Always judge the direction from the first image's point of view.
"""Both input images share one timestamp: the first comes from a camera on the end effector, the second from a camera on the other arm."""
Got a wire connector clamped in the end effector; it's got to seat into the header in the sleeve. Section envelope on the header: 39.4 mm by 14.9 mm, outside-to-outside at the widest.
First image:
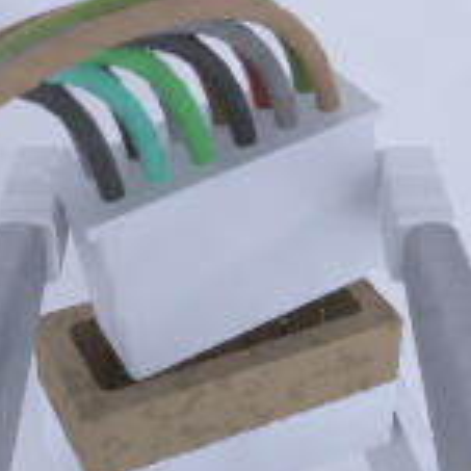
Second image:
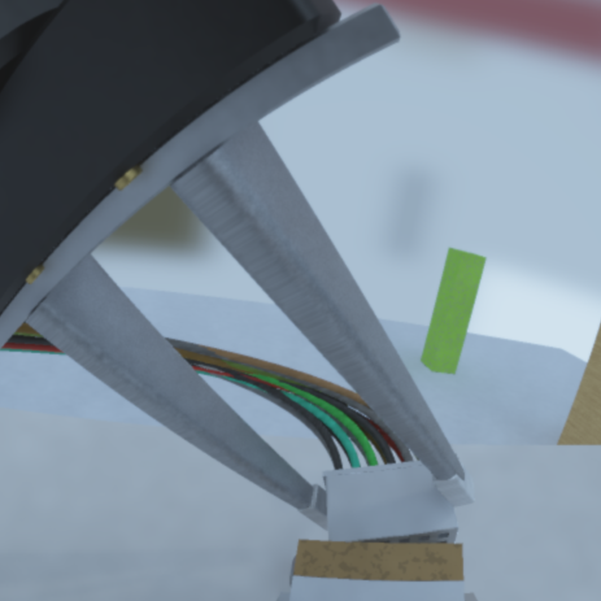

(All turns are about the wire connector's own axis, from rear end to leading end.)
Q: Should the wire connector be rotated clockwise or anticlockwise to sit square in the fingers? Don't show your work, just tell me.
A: Clockwise
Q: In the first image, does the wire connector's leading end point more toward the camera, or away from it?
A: Away
